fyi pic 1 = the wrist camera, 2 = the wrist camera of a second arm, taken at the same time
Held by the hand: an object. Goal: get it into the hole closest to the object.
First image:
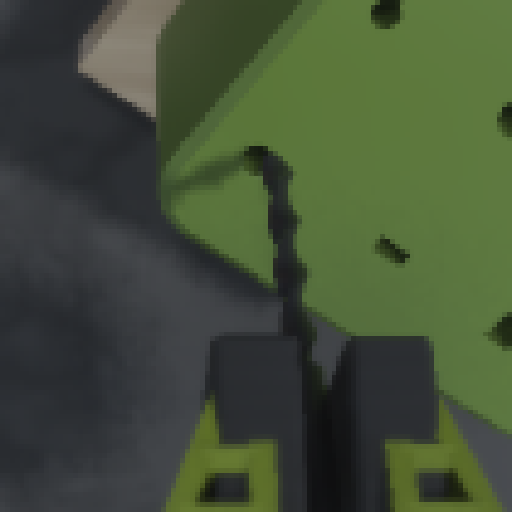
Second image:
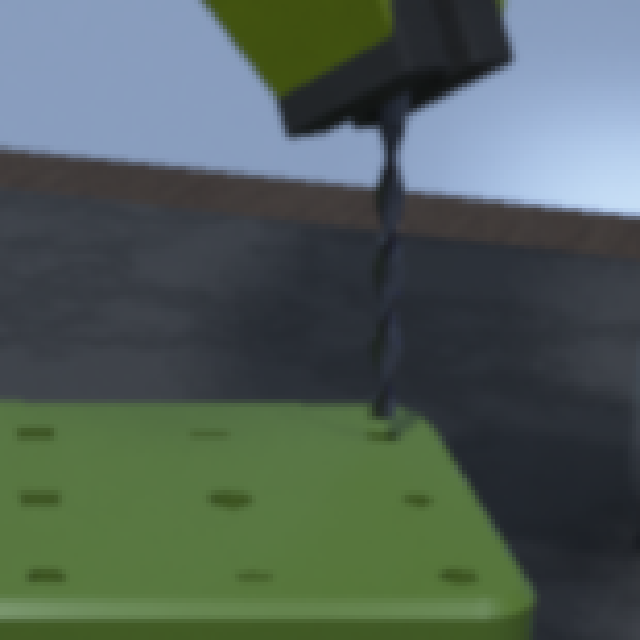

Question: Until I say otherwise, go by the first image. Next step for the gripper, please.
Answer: Tilt the object's back end 3.7° to the near side, pivoting on its leading end. Shift the object 2.1 mm left and 1.1 mm to the far side. Then guide it straight in.
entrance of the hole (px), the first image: [256, 161]
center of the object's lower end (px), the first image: [276, 162]
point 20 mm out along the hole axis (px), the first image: [273, 264]
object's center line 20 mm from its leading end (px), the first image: [292, 279]
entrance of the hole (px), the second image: [382, 435]
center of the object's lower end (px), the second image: [382, 417]
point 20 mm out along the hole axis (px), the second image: [394, 263]
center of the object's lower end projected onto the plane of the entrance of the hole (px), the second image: [381, 441]
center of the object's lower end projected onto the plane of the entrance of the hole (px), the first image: [274, 149]
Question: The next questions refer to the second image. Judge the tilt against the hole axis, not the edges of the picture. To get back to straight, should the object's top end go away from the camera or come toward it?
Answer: Toward
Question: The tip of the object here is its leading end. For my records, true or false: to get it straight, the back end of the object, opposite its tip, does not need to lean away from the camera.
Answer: True
